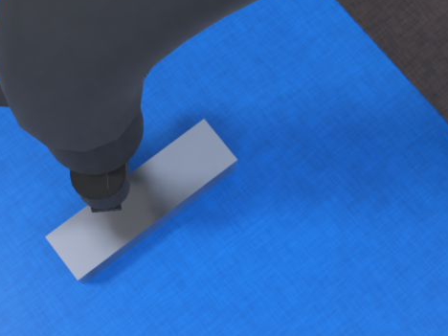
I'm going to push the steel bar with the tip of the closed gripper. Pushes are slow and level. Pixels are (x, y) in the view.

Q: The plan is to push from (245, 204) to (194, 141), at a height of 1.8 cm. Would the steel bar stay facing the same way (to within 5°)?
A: No.
